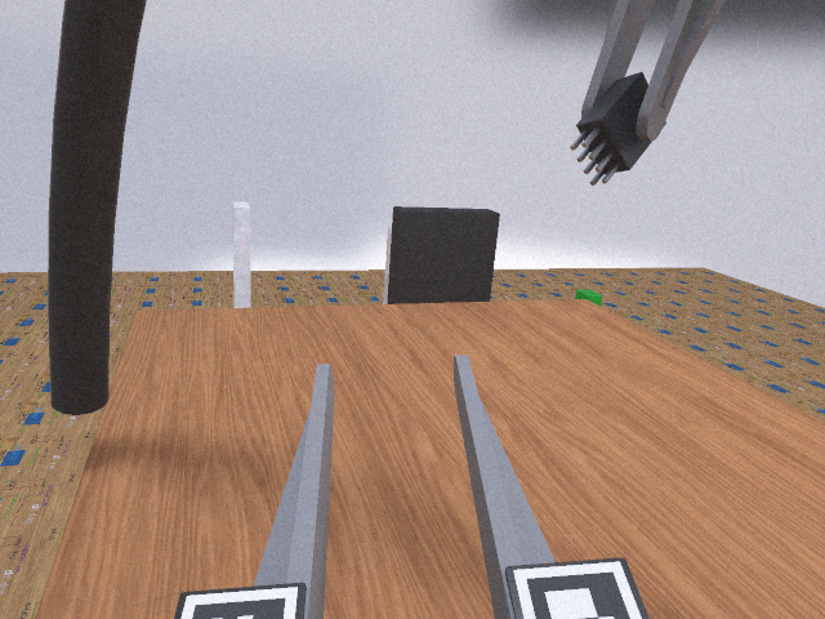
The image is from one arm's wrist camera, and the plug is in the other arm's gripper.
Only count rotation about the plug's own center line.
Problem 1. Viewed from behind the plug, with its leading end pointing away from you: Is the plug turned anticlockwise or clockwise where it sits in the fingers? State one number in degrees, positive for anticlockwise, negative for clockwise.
-24

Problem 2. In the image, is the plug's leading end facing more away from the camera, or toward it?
toward
